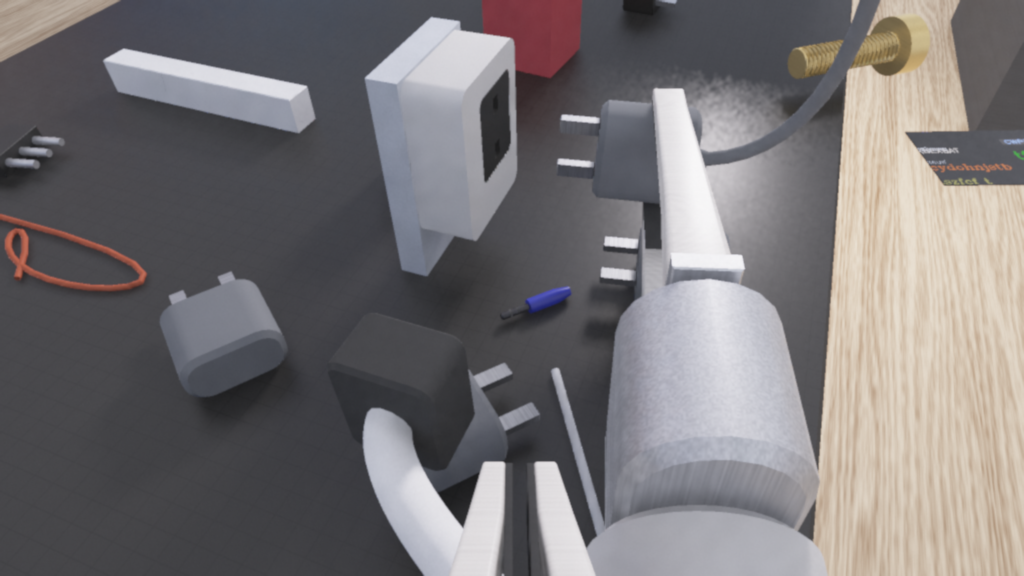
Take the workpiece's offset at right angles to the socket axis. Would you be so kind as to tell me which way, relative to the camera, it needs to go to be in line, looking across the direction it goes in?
Toward the camera
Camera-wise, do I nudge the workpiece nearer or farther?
nearer
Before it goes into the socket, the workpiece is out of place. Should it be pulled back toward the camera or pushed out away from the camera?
Pulled back
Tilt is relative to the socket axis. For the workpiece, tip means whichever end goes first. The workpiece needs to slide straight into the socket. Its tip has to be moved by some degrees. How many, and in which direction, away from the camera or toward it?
12 degrees, away from the camera.
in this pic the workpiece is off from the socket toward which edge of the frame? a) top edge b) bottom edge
b
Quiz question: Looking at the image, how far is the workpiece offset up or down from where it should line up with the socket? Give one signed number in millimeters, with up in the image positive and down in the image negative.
-3.1 mm
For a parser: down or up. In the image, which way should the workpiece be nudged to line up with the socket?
up
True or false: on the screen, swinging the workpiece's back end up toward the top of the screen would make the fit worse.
True
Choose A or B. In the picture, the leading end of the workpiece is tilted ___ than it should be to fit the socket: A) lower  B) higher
A
